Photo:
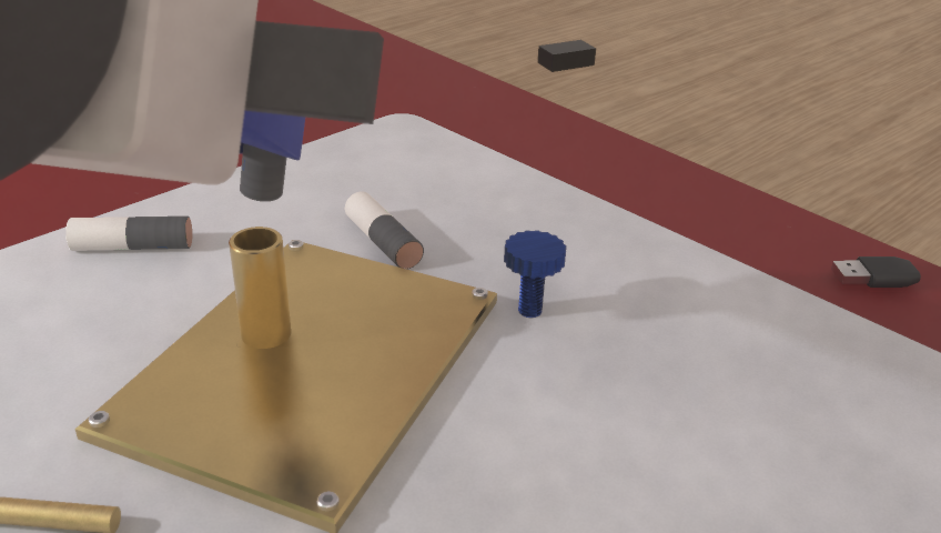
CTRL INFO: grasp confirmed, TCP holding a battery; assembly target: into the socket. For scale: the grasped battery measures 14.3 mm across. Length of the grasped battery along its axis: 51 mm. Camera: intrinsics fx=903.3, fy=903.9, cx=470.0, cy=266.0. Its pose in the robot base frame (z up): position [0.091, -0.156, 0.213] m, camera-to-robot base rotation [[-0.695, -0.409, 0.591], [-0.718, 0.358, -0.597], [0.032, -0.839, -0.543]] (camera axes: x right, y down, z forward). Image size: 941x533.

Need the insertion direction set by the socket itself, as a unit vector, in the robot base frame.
[0.00, 0.00, -1.00]

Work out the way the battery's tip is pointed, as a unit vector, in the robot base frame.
[0.11, 0.14, -0.98]

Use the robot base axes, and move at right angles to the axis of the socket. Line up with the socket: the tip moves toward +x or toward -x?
+x

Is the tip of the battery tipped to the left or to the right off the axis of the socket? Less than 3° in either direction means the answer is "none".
left

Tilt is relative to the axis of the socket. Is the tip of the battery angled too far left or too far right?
Too far left

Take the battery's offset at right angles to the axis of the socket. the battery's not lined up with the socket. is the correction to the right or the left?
to the left

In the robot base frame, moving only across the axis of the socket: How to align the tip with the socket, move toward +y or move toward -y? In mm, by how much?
+y, 3 mm

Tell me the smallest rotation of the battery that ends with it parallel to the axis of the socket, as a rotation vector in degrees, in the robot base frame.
[-8, 7, 0]
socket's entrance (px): [255, 239]
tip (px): [261, 191]
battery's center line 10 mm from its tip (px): [263, 165]
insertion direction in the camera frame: [-0.03, 0.84, 0.54]
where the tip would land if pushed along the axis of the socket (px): [266, 239]
